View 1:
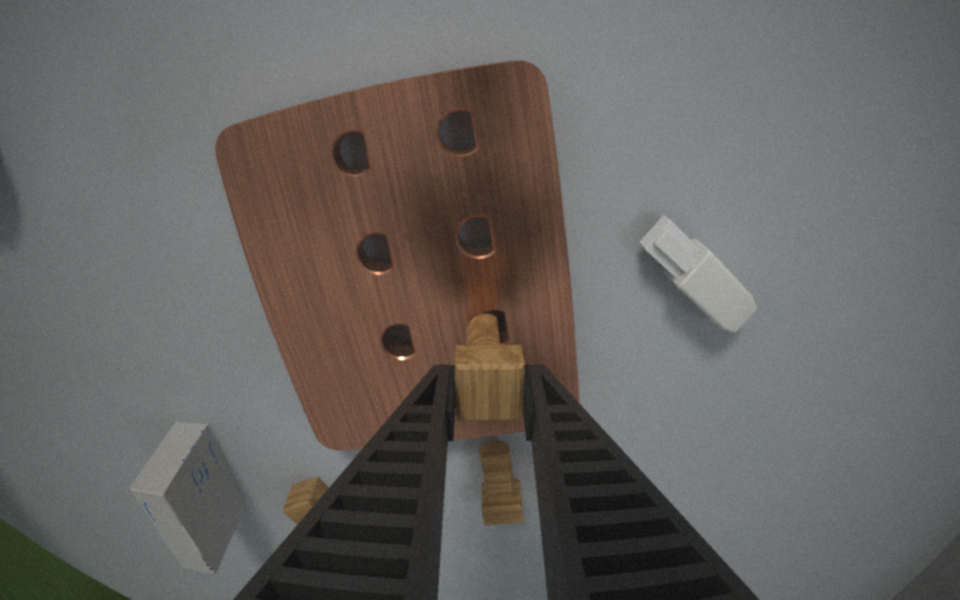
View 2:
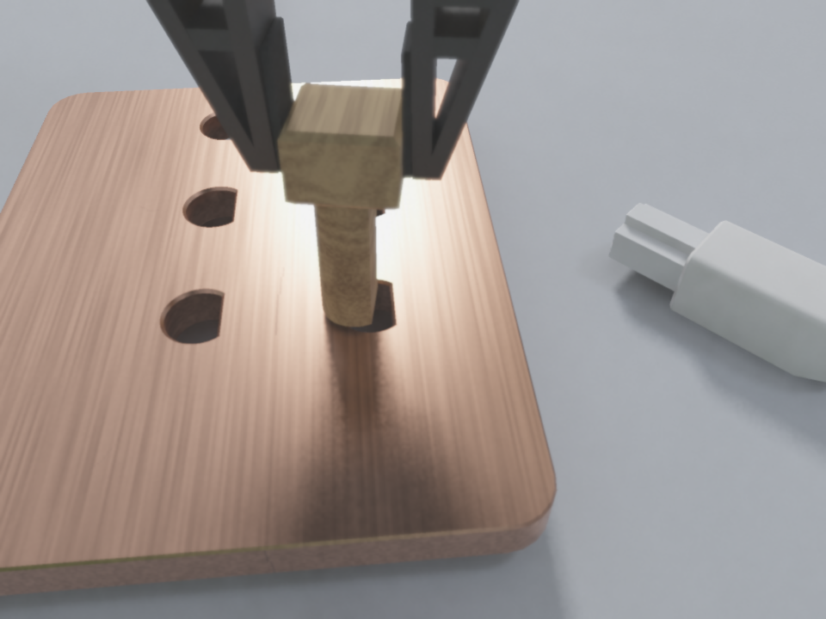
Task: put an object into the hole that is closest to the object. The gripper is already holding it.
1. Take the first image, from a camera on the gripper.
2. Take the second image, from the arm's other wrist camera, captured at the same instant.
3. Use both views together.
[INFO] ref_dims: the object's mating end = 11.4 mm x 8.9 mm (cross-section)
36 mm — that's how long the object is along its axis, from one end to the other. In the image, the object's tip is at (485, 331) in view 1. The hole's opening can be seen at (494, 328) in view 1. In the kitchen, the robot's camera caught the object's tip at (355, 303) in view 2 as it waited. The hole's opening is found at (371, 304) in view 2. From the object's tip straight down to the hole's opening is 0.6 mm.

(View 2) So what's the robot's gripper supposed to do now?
Tilt the object's back end 4° closer to the camera, pivoting on its leading end. Turn it 9° counterclockwise, as seen from its back end. Shift the object 2.7 mm right. Then push it straight in.
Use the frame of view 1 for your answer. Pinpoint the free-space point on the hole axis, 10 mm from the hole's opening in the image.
(495, 346)
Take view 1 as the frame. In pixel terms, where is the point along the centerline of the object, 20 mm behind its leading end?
(487, 363)
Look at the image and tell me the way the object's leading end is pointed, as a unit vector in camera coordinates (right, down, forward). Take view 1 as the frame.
[-0.02, -0.36, 0.93]
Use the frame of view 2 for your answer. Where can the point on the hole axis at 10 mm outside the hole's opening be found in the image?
(369, 261)
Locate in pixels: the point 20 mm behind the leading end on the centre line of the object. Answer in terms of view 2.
(351, 205)
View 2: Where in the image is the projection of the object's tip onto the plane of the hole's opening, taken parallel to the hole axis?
(355, 306)
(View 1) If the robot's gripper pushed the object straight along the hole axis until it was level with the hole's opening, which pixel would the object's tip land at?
(485, 330)
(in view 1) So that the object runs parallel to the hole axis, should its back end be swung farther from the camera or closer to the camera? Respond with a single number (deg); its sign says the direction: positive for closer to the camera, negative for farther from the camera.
-4
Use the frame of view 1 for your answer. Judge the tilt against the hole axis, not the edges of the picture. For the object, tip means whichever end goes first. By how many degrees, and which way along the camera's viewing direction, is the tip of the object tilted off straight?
4° away from the camera
